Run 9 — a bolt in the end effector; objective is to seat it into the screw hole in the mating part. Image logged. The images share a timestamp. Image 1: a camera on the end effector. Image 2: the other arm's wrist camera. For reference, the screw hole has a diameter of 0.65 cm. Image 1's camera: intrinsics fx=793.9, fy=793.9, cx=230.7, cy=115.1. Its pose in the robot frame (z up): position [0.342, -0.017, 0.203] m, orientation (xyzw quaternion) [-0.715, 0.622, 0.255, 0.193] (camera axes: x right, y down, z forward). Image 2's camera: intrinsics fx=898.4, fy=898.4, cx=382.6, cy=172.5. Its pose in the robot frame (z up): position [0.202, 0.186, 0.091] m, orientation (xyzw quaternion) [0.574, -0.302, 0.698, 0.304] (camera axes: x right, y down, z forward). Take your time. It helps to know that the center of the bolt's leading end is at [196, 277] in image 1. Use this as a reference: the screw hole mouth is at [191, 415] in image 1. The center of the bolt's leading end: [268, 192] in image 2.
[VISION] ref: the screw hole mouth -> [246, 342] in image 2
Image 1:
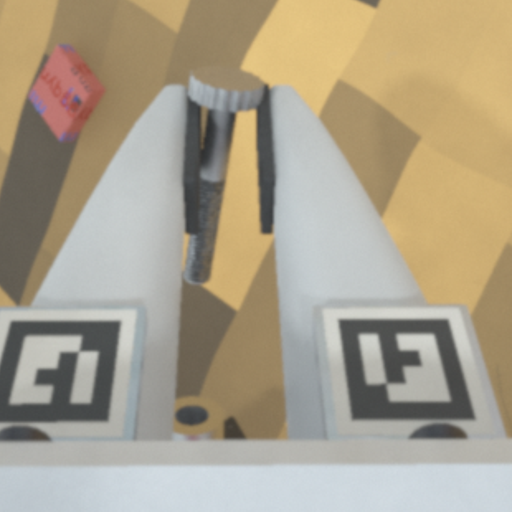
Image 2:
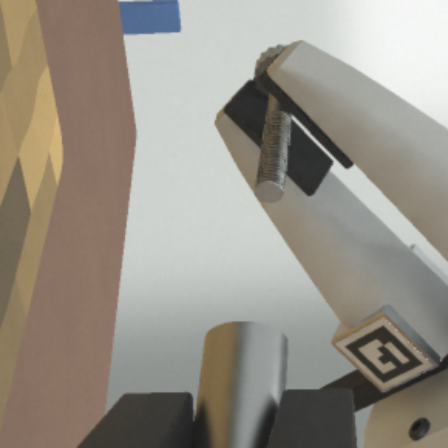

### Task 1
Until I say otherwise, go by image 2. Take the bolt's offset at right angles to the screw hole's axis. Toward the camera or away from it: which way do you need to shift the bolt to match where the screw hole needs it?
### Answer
Toward
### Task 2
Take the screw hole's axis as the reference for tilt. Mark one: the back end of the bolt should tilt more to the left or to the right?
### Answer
left
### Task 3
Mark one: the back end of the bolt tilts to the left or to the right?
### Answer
right
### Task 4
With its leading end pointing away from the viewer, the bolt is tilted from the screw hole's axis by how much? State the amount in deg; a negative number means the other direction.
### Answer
-11
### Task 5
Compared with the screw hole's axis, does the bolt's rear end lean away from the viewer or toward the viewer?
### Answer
Away
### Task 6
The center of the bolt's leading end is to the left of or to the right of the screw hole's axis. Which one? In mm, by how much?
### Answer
1.4 mm right
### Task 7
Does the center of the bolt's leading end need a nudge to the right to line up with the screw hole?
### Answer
No
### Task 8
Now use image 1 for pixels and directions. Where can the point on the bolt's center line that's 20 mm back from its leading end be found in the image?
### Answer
[212, 176]
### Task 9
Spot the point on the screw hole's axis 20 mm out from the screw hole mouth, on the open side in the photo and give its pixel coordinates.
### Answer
[191, 318]
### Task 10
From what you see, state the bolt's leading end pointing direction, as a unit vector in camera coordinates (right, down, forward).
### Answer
[-0.15, 0.92, 0.36]
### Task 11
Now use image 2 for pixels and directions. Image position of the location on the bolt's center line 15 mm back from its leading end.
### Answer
[276, 138]
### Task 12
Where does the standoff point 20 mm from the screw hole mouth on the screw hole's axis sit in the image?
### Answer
[256, 229]
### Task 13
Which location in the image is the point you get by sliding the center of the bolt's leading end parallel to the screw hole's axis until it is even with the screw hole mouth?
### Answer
[255, 349]
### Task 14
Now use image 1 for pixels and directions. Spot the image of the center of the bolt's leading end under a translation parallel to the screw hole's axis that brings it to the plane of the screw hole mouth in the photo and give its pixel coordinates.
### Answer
[196, 423]
